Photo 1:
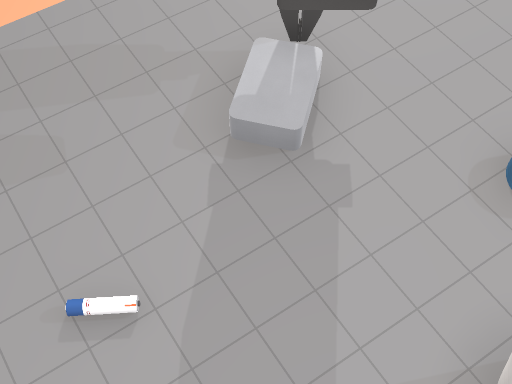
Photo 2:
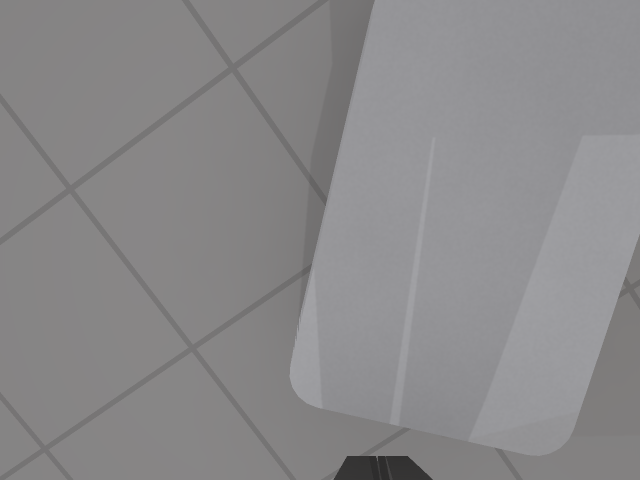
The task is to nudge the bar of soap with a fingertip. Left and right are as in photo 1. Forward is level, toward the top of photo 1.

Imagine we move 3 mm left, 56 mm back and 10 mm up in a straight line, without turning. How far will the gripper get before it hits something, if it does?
About 10 mm
